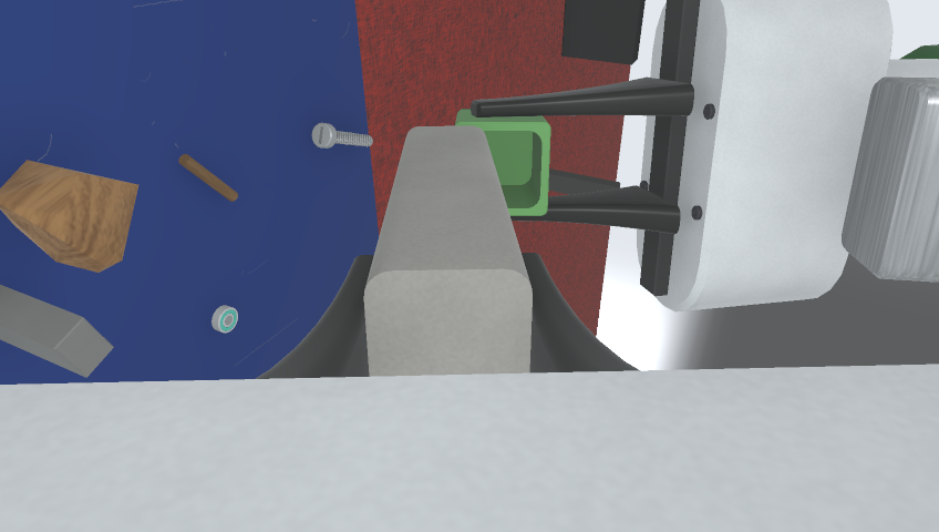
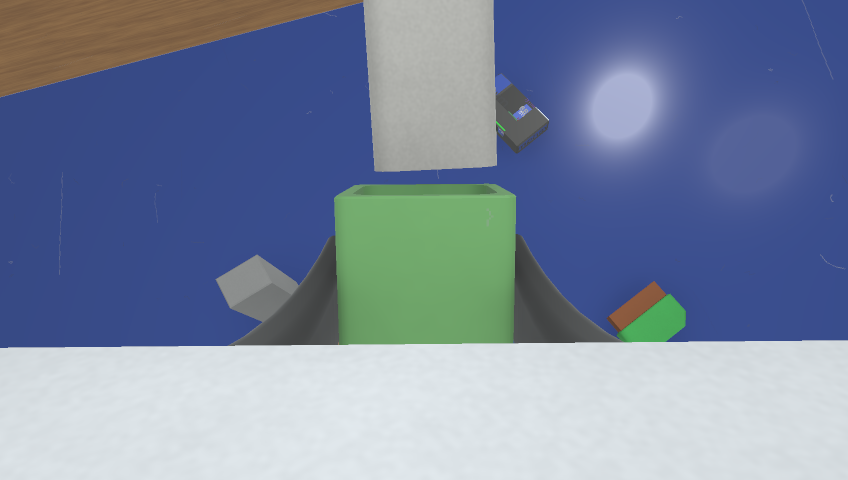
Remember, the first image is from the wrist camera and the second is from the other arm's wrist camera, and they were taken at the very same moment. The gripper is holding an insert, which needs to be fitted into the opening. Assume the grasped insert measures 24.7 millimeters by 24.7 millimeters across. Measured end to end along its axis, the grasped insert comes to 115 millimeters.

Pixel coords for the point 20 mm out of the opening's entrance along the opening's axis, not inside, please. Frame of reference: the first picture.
x=504, y=184
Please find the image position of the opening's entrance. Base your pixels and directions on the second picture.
x=425, y=189
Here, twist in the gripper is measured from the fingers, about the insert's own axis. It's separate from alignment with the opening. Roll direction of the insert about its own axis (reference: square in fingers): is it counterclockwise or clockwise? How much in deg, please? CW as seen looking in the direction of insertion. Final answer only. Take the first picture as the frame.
0°
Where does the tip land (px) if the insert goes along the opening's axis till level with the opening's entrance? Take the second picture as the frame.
x=435, y=183
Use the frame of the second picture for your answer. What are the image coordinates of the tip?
x=435, y=164
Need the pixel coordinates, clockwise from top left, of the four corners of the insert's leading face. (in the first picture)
x=405, y=126, x=486, y=125, x=485, y=203, x=408, y=204
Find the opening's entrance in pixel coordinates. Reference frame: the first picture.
x=502, y=170
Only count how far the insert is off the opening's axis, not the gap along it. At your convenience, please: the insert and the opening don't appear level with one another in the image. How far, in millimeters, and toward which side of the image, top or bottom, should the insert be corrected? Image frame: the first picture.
Toward the bottom, 2.2 mm
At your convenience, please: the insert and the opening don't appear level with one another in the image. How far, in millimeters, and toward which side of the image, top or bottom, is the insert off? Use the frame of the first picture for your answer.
Toward the top, 2.2 mm
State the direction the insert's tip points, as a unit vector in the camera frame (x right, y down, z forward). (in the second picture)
[0.05, 0.98, 0.21]
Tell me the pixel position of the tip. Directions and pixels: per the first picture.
x=446, y=166
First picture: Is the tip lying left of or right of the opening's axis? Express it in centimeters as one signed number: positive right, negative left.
-1.75
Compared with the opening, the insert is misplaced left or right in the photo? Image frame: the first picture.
Left
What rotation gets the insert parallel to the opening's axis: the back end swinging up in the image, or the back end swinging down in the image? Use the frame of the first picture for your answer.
up
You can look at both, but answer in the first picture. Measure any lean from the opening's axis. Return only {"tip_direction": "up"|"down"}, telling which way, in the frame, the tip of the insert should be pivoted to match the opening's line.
{"tip_direction": "down"}
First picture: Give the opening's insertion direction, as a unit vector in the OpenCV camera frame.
[0.00, -0.35, 0.94]
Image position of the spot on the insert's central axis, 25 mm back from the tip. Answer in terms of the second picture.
x=429, y=42
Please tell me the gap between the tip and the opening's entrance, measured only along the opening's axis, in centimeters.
0.40 cm
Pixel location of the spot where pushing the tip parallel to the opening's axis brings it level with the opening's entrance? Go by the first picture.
x=447, y=163
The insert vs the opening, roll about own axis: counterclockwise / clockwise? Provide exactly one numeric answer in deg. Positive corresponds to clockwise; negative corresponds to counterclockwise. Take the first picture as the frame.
0
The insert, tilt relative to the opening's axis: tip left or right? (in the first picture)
left
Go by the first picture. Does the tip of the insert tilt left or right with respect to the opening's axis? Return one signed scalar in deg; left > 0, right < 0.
2
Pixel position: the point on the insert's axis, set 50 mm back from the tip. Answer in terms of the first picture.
x=447, y=214
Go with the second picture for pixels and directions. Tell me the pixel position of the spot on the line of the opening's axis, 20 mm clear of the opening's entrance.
x=424, y=78
